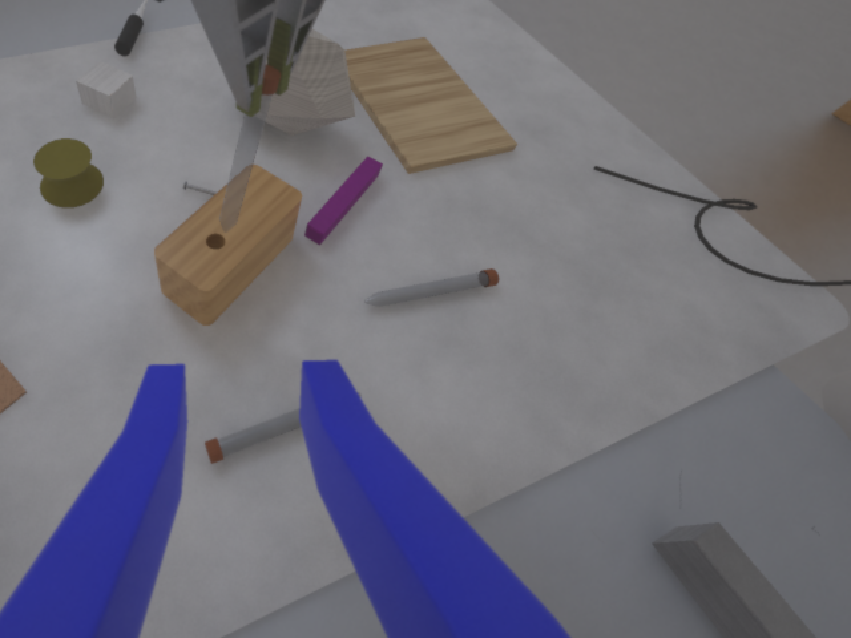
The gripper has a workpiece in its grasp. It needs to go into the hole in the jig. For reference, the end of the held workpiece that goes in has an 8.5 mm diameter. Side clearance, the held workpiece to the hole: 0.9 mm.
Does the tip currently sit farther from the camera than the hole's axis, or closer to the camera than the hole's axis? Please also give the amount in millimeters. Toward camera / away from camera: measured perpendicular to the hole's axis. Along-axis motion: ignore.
7 mm closer
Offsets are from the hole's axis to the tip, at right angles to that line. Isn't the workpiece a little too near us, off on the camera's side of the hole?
Yes
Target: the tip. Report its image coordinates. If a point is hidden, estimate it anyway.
(225, 231)
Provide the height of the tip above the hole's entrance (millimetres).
19
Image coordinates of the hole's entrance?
(215, 241)
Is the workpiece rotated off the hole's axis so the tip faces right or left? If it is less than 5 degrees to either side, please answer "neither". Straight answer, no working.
left
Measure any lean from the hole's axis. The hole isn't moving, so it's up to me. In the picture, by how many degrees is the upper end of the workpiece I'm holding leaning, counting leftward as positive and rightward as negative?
-9°
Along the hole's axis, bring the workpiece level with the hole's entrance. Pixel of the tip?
(224, 252)
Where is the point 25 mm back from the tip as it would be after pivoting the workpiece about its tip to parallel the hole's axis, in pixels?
(226, 197)
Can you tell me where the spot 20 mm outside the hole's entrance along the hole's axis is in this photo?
(215, 217)
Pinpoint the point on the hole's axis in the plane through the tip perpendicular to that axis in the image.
(215, 219)
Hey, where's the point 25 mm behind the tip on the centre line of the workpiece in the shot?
(235, 192)
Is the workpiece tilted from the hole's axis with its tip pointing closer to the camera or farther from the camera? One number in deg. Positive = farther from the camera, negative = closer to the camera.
-8
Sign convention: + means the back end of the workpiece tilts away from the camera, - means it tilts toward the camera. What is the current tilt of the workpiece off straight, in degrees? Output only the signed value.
+8
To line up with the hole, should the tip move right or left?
left
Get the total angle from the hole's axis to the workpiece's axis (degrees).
12
